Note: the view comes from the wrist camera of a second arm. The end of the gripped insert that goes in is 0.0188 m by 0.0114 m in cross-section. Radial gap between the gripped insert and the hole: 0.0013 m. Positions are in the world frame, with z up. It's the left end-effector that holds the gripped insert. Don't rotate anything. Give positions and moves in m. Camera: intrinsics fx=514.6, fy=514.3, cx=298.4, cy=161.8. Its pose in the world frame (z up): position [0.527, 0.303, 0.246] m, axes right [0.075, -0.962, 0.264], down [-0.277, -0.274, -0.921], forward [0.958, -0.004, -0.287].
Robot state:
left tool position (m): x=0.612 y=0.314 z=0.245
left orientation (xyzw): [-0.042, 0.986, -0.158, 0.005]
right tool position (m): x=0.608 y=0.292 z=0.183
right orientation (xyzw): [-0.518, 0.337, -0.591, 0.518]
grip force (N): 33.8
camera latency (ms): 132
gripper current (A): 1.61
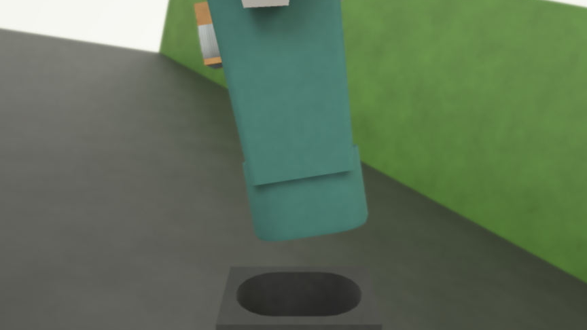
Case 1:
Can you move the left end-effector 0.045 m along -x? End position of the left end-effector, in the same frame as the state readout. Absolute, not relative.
x=0.567 y=0.314 z=0.245

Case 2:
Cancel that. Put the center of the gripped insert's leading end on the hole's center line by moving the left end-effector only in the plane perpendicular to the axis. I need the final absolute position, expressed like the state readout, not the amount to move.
x=0.612 y=0.316 z=0.244
